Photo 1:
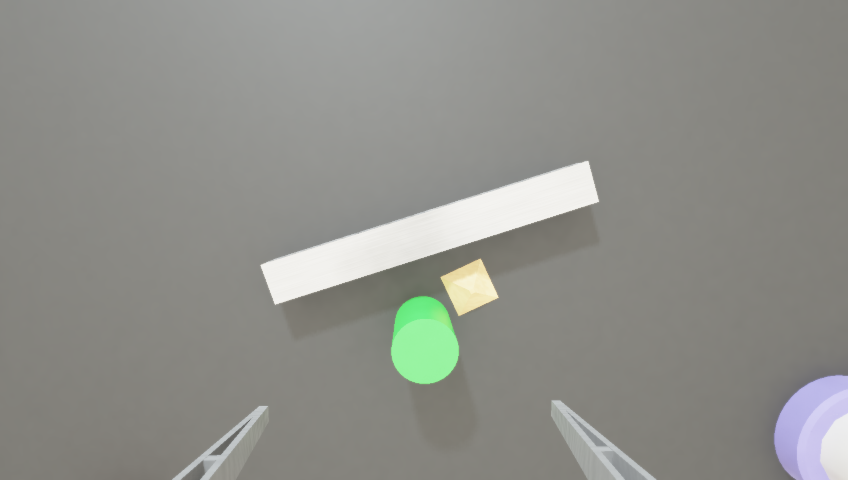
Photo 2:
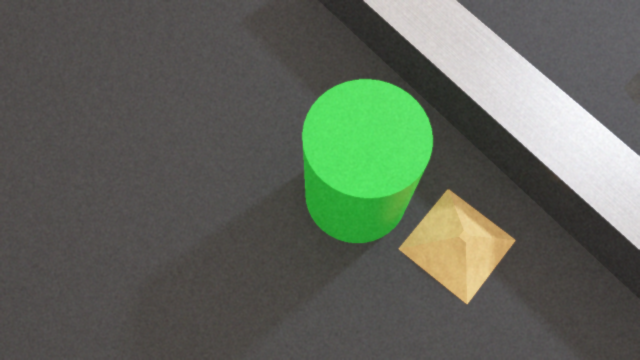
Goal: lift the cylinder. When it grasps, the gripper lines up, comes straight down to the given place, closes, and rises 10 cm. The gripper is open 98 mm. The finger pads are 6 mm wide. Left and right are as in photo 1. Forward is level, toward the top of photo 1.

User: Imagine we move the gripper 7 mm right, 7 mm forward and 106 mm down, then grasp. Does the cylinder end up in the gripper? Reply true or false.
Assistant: false

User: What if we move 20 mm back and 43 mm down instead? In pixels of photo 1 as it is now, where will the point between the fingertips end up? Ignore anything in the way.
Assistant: [411, 402]

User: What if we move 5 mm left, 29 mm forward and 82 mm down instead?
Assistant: [401, 279]
